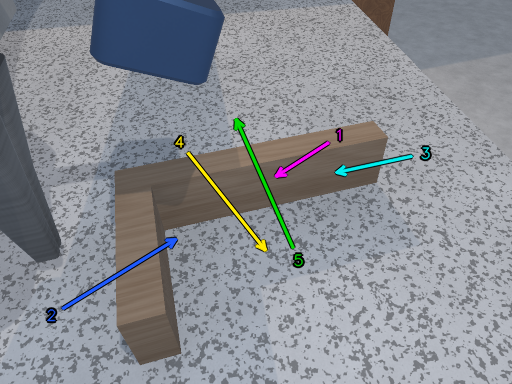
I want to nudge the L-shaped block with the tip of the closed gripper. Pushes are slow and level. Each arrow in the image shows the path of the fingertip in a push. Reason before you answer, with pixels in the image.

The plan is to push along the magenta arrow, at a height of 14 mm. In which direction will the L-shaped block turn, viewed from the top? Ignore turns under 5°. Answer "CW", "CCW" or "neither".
Center of mass: (225, 202)
Path: (328, 143) to (276, 175)
Looking along the push, its line passes 1 mm left of the center of mass.
The fingertip meets that side 64° from head-on, so it slides along it, and the force ends up left of the center of mass.
That turns it clockwise.
Answer: CW
